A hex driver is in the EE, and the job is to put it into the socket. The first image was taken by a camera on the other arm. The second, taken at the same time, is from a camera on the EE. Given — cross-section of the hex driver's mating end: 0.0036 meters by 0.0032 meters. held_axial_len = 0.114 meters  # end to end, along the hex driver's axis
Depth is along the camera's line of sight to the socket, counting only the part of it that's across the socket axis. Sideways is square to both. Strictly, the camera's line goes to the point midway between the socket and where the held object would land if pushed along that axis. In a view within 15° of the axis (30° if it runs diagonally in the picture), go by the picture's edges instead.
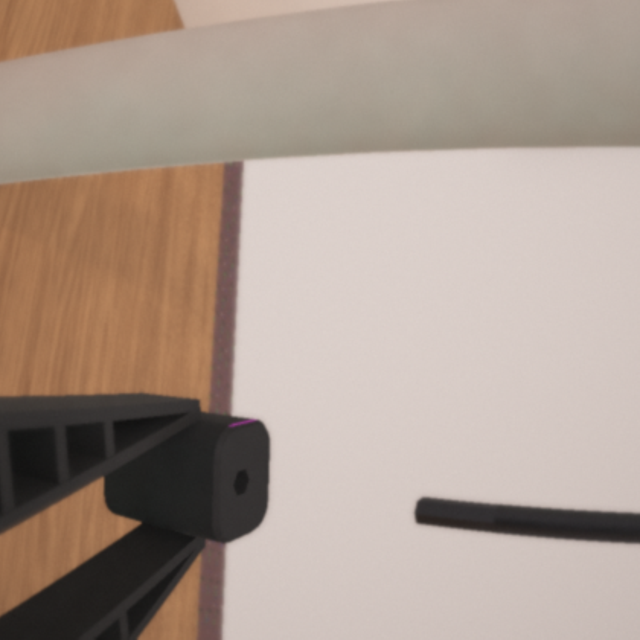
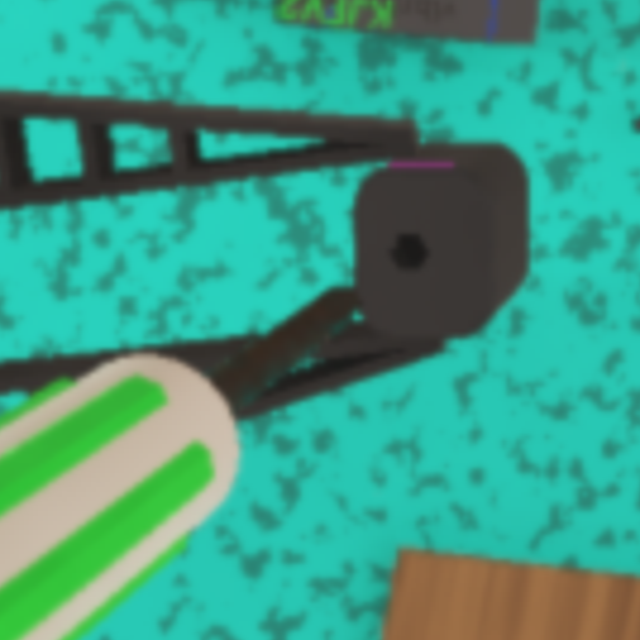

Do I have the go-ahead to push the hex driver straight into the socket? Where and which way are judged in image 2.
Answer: Yes. It's lined up and straight, so push it straight in.
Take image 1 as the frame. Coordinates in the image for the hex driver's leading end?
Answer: x=418, y=509
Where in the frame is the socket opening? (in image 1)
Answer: x=241, y=482
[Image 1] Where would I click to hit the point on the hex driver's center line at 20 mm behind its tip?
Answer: x=580, y=525
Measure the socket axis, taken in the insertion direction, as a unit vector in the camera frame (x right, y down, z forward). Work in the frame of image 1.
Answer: [-0.85, 0.05, 0.52]
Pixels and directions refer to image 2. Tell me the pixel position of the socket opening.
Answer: x=409, y=252
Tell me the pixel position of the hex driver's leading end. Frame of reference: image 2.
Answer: x=342, y=302
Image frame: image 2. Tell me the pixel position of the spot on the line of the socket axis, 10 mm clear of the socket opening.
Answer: x=384, y=270
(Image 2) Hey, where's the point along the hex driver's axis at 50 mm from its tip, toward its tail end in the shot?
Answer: x=152, y=442
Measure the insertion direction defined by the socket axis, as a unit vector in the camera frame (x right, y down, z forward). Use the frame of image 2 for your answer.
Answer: [0.34, 0.03, 0.94]
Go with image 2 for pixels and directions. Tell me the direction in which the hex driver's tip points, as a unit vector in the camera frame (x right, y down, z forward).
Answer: [0.34, 0.03, 0.94]
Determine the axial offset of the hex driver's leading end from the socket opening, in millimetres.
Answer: 25.5 mm
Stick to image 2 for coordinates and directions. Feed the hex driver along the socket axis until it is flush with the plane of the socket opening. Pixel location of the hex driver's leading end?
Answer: x=409, y=252
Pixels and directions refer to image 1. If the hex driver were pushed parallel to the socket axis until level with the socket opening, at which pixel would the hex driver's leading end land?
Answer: x=241, y=482
